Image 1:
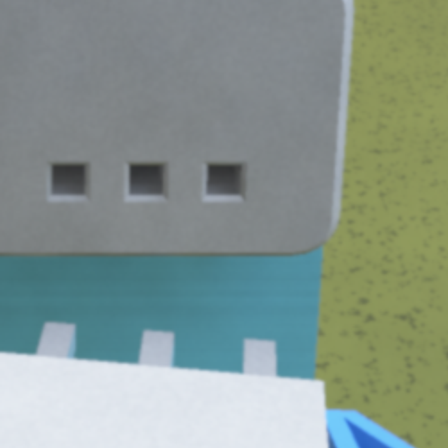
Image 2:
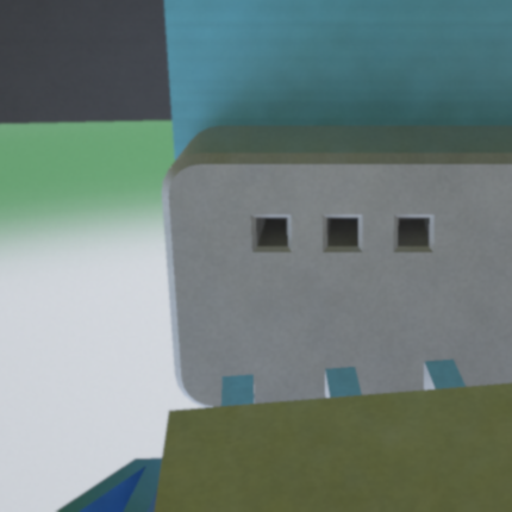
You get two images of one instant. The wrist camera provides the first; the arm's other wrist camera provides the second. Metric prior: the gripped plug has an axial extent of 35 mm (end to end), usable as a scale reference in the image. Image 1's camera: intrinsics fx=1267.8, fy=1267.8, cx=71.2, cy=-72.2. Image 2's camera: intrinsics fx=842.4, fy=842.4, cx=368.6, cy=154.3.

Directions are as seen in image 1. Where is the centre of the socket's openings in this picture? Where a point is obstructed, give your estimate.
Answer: [146, 182]
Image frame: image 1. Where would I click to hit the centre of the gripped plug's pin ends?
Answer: [158, 344]
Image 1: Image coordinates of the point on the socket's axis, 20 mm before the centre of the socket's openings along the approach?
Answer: [154, 251]
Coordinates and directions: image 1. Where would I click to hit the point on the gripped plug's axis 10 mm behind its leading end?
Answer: [151, 397]
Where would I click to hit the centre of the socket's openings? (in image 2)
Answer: [342, 233]
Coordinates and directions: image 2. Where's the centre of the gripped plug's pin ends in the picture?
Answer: [340, 381]
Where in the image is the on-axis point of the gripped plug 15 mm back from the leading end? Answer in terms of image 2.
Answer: [356, 459]
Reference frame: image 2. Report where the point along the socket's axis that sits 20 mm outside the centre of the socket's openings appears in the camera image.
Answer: [338, 284]
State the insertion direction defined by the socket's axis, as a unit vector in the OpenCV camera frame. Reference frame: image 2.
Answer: [0.00, -0.28, 0.96]
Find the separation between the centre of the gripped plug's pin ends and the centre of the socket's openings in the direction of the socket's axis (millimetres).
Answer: 43.7
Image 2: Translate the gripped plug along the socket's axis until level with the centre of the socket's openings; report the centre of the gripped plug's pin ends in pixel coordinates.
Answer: [348, 242]
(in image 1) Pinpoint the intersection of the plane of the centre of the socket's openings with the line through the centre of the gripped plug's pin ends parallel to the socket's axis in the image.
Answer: [140, 173]
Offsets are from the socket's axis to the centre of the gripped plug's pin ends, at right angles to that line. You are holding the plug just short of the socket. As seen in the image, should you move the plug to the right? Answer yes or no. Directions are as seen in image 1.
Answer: Yes
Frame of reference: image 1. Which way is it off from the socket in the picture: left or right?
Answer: Left
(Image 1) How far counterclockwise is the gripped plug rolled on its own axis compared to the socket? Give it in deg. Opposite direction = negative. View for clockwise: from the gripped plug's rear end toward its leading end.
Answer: 0.0
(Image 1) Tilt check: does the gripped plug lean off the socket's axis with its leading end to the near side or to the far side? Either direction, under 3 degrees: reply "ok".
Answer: ok
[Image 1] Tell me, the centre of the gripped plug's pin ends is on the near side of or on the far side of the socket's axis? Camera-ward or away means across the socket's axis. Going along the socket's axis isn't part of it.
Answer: near side
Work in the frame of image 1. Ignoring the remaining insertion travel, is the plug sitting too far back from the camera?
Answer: No.
